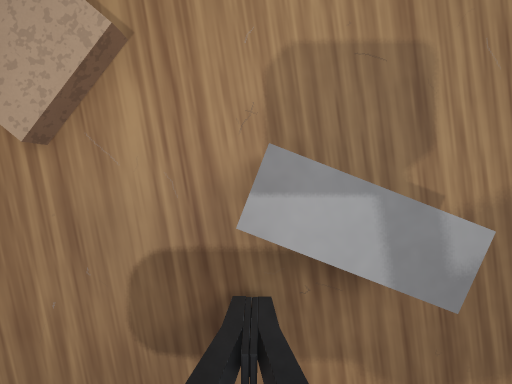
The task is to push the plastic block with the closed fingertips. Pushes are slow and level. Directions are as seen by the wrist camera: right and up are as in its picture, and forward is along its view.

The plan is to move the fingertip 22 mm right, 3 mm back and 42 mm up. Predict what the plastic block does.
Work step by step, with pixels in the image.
The push goes from (251, 311) to (308, 205).
In the image, it goes mostly up.
The center of mass is at (343, 218). Projected to the push's height, it's at (332, 212).
The push's line passes left of the center of mass.
Pushing up, left of the center of mass, turns it clockwise.
Answer: It slides, and turns clockwise by about 20° (seen from above).
